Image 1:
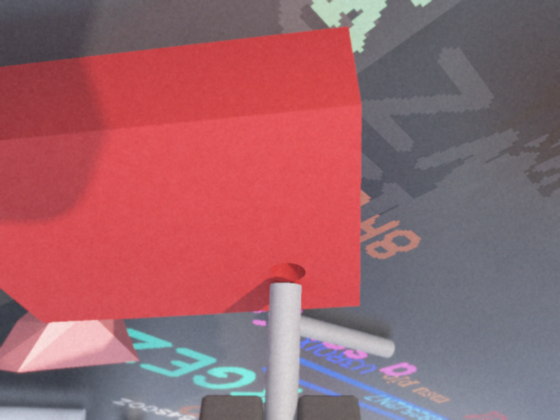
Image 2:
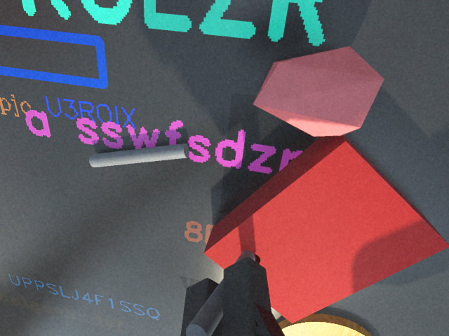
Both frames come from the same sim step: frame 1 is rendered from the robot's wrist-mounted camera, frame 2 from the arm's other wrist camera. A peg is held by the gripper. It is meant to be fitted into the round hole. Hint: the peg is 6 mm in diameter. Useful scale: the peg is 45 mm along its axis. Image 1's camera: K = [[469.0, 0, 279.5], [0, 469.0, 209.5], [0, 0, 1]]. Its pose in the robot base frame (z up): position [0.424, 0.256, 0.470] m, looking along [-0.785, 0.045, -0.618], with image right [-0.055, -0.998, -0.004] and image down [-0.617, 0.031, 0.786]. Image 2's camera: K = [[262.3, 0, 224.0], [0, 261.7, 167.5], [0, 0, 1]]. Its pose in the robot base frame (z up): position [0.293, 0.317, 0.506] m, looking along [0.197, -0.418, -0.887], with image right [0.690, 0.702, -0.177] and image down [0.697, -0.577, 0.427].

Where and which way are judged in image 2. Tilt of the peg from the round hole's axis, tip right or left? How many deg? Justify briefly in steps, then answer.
Tip at (248, 257)
30 mm back along its center line: (219, 300)
If it were straight, that would be at (238, 329)
The difference has a component of 22.1 px left
At about 3.36 px/mm, that's 22.1 / 3.36 = 6.6 mm
Its tail end leans asin(6.6 / 30) = 13° that way, so its tip points right
So: 13° right
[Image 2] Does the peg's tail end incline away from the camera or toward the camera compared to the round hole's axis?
toward
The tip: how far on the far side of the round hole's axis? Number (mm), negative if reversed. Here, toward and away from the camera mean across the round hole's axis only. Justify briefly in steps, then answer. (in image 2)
Image 2: tip at (248, 257), round hole at (252, 259)
Image 1: tip at (285, 285), round hole at (287, 272)
Let g be the gap along the axis, d the offset away from image 2's camera, and s the offset to the right in image 2
s ≈ -1.7 mm
In image 2 it looks -0.6 mm out along the axis: 0.7 g + 0.71 d + 0.01 s = -0.6
In image 1 it looks 2.4 mm out along the axis: 0.86 g - 0.36 d - 0.36 s = 2.4
Solving: g = 1.2 mm, d = -2.0 mm
So: -2.0
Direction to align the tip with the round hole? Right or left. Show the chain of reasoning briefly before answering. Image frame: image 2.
Tip at (248, 257), round hole at (252, 259)
Gap along the axis ≈ 1.2 mm
Pushed straight in, it lands at (248, 255)
Its miss has a component of 4.1 px left
Scale that way ≈ 2.47 px/mm
Offset = 4.1 / 2.47 = 1.7 mm
So: right
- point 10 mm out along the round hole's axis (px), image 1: (287, 322)
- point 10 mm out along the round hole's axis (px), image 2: (249, 279)
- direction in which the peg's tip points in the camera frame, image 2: [0.37, -0.12, 0.92]
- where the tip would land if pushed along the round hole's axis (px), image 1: (285, 279)
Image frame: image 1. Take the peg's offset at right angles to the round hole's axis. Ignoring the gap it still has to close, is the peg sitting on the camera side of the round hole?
No
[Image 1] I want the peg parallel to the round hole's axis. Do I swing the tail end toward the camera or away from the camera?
toward
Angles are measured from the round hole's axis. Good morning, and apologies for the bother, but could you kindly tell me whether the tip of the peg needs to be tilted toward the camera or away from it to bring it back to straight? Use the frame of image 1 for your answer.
Away
